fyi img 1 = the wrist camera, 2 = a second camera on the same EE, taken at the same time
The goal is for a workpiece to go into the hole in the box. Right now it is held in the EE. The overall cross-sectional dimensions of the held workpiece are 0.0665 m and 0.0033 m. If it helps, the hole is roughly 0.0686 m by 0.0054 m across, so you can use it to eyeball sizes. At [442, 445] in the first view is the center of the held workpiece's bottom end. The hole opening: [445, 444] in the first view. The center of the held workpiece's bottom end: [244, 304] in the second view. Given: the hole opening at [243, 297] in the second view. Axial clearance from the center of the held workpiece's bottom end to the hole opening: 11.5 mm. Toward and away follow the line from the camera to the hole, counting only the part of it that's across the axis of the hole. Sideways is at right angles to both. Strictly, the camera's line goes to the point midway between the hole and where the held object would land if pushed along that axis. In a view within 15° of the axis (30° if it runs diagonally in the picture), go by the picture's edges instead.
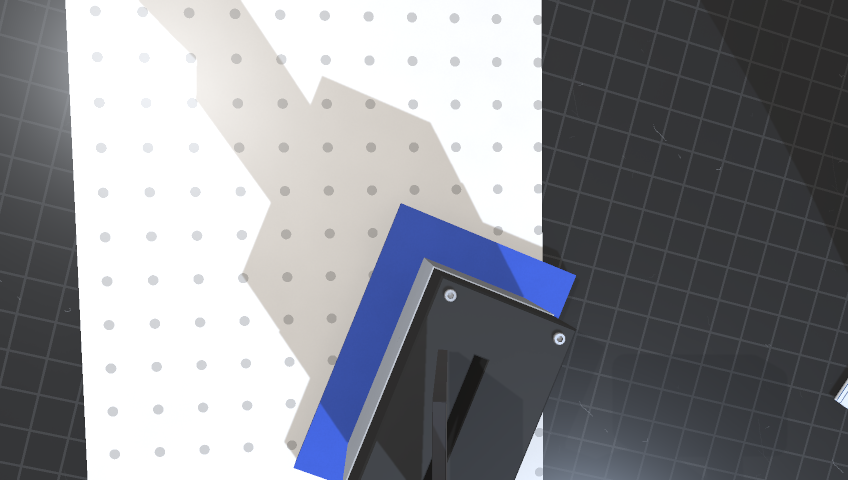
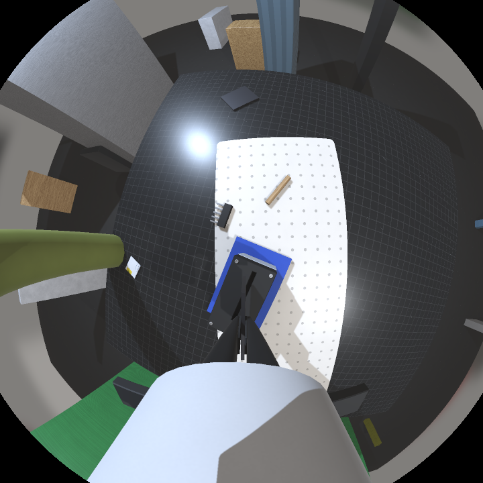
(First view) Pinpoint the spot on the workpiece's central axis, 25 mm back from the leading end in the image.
[441, 476]
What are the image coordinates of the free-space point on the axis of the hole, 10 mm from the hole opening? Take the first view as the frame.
[449, 455]
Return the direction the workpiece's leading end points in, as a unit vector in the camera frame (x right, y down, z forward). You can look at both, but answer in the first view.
[0.03, -0.01, 1.00]
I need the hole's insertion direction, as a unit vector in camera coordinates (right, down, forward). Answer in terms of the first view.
[-0.10, -0.05, 0.99]
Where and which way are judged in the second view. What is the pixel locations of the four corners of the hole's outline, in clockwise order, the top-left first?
[252, 271], [256, 273], [234, 321], [231, 319]
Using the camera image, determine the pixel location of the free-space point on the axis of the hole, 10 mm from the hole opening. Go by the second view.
[242, 300]
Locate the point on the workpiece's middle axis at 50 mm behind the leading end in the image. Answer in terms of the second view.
[243, 323]
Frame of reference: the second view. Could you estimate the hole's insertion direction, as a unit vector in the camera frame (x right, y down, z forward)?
[0.16, 0.03, 0.99]
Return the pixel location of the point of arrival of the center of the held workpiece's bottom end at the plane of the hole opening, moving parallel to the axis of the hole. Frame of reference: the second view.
[245, 301]
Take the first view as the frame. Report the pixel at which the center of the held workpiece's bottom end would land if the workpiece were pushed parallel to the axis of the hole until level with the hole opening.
[438, 432]
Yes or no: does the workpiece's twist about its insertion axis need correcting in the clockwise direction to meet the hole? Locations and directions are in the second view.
Yes
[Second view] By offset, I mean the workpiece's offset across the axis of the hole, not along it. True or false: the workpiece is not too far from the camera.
False
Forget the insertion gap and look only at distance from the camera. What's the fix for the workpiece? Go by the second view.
Move it toward the camera.
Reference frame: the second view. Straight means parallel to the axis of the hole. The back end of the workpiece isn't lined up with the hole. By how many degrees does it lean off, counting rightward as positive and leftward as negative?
+8°
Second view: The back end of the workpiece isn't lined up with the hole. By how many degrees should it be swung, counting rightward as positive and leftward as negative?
-8°
